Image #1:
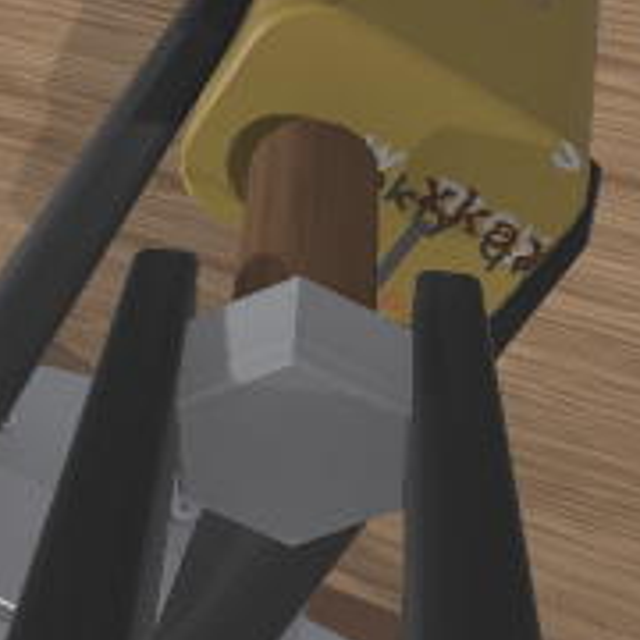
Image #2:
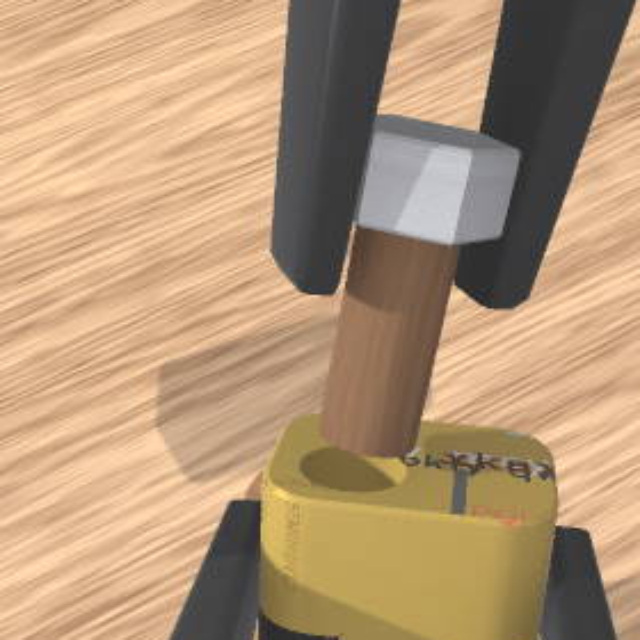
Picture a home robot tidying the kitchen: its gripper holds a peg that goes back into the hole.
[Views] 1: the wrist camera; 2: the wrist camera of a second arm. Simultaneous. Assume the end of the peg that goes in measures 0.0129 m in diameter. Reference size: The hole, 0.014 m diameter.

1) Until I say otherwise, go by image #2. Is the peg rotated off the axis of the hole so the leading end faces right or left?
left
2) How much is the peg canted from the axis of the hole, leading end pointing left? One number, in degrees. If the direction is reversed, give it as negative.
7
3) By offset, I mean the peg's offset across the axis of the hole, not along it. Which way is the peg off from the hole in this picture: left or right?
right
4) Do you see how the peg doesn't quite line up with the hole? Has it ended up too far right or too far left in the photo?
It's ended up too far right.
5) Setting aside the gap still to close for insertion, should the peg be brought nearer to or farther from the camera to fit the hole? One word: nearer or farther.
nearer
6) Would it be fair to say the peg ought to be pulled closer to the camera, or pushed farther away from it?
pulled
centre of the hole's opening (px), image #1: [293, 172]
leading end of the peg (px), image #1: [314, 174]
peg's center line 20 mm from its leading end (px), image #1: [304, 305]
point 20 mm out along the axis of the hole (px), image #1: [255, 291]
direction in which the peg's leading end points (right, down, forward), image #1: [0.08, -0.59, 0.80]
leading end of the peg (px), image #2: [366, 436]
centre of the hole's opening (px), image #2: [353, 467]
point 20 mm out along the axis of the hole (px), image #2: [362, 319]
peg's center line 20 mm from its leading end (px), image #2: [397, 289]
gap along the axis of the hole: 3.2 mm
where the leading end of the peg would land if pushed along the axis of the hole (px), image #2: [365, 458]
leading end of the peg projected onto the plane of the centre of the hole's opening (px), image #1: [319, 156]
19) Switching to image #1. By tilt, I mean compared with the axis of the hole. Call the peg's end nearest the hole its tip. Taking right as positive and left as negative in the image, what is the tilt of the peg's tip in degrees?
-7°
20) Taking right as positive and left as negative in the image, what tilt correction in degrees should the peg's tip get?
7°
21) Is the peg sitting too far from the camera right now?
No
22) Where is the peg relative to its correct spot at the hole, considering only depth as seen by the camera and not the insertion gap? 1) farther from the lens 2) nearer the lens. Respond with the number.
2
